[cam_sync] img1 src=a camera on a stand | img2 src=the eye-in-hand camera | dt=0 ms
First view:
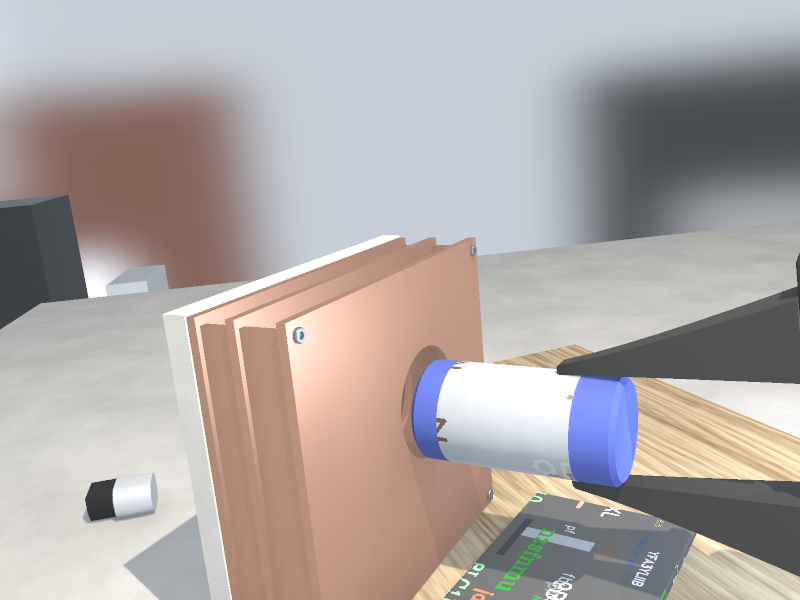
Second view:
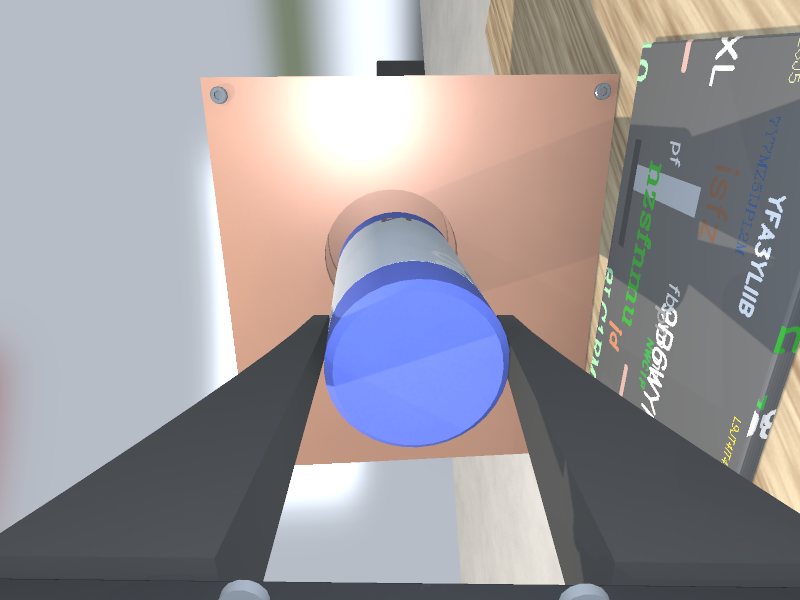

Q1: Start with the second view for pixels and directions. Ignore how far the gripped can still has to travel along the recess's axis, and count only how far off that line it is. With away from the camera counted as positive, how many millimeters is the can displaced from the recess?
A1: 4 mm
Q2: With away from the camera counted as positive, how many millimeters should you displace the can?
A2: -4 mm
